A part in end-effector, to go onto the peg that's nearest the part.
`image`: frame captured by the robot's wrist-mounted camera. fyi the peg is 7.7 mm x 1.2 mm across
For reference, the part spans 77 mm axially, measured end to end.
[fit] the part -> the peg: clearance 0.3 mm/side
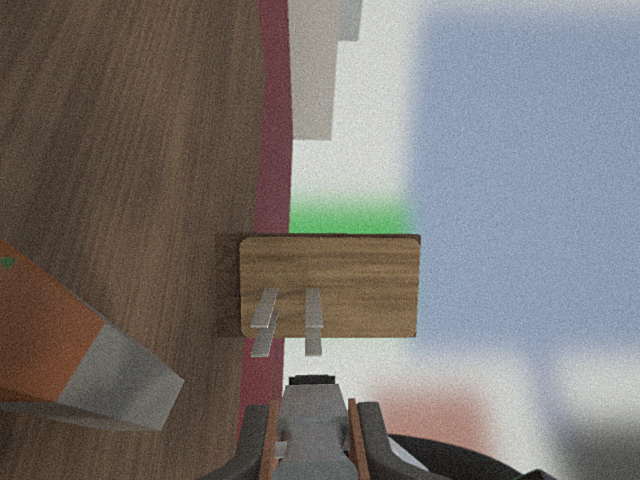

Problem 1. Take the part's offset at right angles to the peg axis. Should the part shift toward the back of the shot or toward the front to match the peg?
Toward the front
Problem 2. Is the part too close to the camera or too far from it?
Too far
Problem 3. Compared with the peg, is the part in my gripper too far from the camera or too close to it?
It's too far from the camera.
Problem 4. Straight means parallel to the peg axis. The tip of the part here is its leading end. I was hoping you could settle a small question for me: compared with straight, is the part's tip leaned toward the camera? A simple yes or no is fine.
No
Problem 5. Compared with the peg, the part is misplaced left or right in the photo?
Left
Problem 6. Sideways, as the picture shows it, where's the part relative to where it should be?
Too far left
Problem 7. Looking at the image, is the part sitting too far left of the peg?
Yes
